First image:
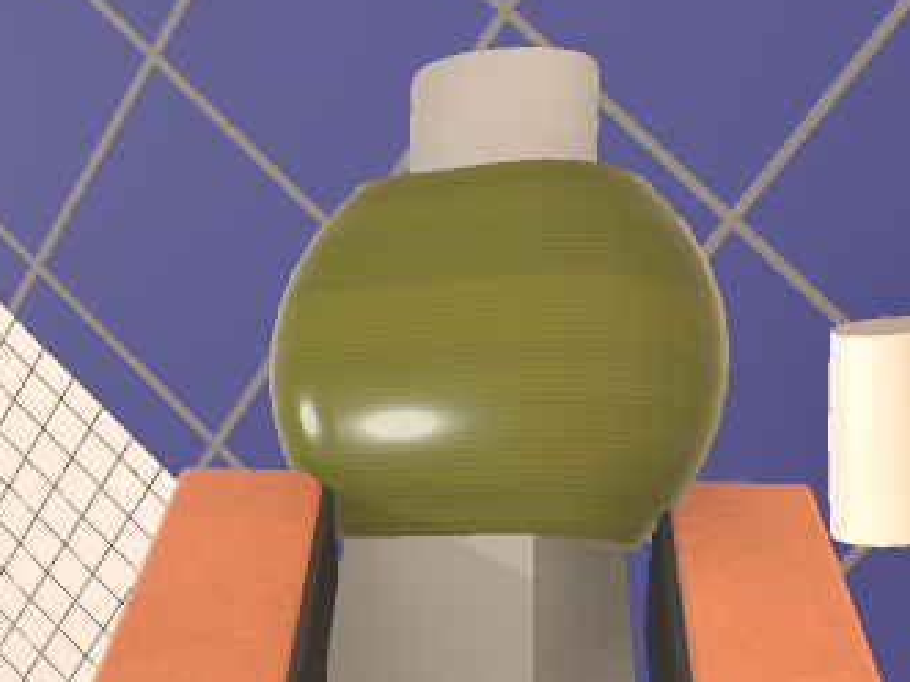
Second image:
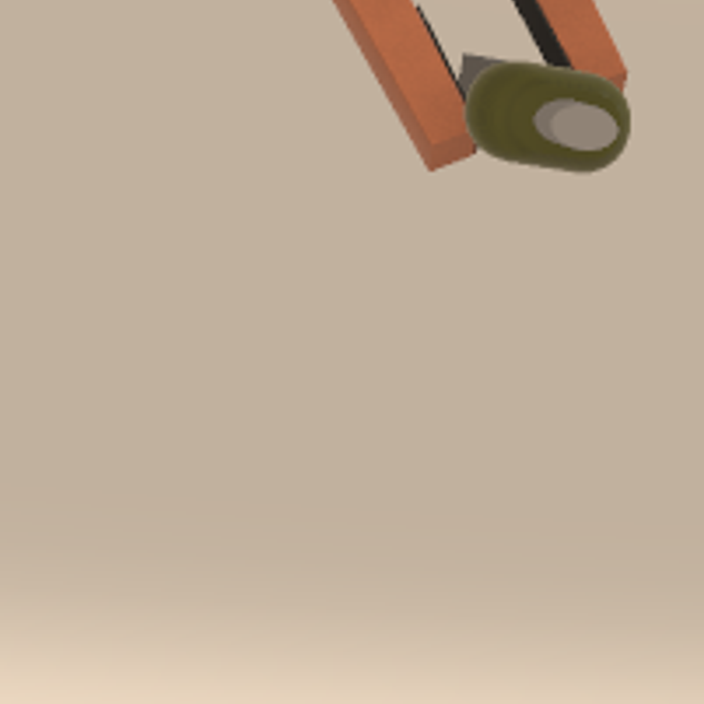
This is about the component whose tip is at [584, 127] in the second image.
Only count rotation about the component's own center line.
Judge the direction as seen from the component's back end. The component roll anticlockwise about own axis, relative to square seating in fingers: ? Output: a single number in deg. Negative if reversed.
28.8
